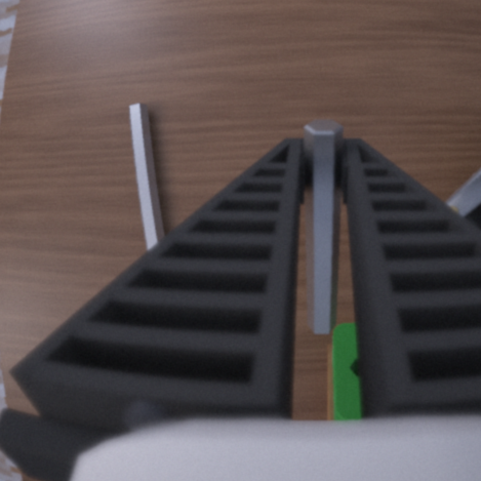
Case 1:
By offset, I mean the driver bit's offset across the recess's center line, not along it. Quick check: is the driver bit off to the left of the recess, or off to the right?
It's off to the left.
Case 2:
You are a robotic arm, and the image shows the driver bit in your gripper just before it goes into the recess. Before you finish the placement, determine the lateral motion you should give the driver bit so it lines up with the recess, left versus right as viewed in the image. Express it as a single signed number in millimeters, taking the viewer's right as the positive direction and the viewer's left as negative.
+16 mm
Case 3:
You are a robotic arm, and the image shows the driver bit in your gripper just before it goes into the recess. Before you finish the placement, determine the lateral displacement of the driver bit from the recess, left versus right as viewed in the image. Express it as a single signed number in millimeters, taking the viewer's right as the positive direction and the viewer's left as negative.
-16 mm
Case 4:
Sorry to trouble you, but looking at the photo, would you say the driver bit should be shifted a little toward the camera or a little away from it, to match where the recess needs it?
away
